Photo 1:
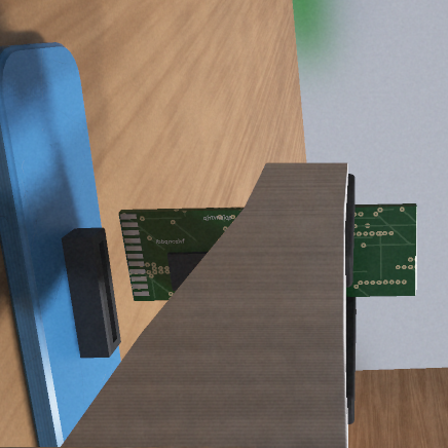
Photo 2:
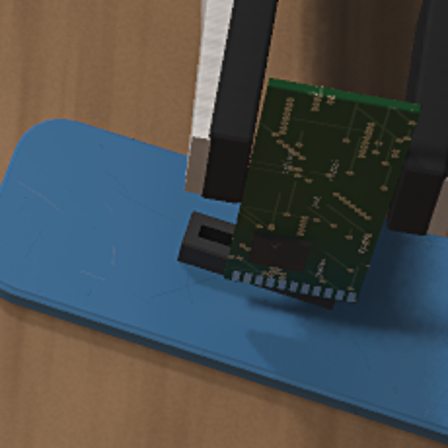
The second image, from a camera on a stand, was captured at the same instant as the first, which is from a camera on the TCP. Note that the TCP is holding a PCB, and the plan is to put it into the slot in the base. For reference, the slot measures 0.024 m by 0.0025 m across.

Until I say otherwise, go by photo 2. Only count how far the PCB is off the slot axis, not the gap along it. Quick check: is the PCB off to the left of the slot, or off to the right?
It's off to the right.
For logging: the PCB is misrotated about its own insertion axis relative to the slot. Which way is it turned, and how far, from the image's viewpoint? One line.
counterclockwise 7.7 degrees
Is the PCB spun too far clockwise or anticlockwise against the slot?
anticlockwise
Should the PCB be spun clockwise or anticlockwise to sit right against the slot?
clockwise
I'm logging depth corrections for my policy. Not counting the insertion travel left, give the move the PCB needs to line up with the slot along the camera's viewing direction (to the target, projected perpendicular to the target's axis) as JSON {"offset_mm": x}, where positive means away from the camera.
{"offset_mm": 6.7}
